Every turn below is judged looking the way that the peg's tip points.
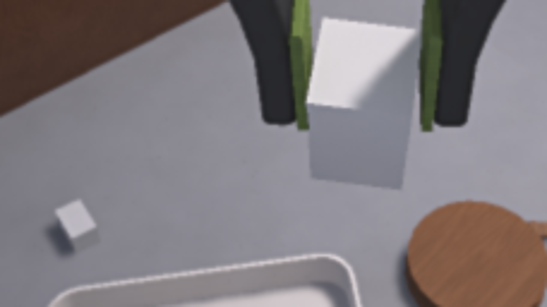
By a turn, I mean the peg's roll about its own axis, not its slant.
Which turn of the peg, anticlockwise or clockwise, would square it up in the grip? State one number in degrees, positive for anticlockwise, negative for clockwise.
7

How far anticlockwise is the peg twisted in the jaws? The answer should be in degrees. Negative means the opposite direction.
-7
